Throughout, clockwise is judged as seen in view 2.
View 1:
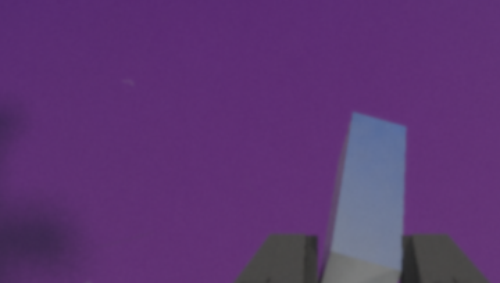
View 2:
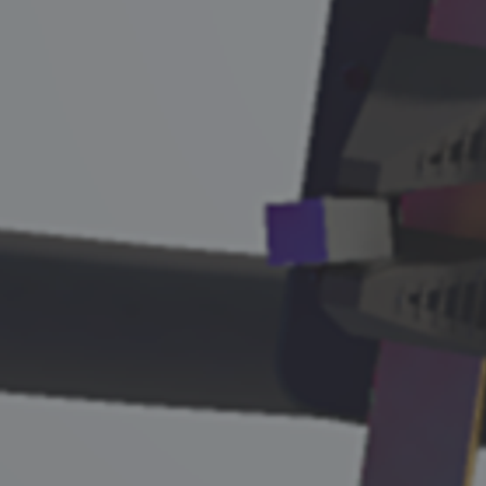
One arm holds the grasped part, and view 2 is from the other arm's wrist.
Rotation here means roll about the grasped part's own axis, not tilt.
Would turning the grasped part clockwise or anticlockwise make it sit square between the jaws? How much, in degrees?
clockwise, 15 degrees

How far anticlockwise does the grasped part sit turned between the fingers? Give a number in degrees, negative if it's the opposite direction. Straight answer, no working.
15
